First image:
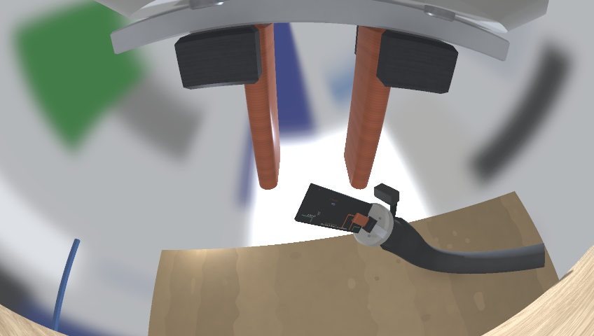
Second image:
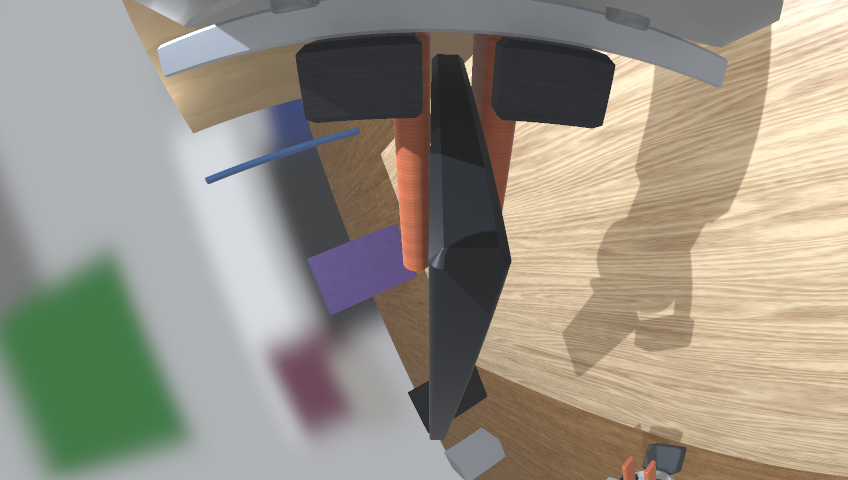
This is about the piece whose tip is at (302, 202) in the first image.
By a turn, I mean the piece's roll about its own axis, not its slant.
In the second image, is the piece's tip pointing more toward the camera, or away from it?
away
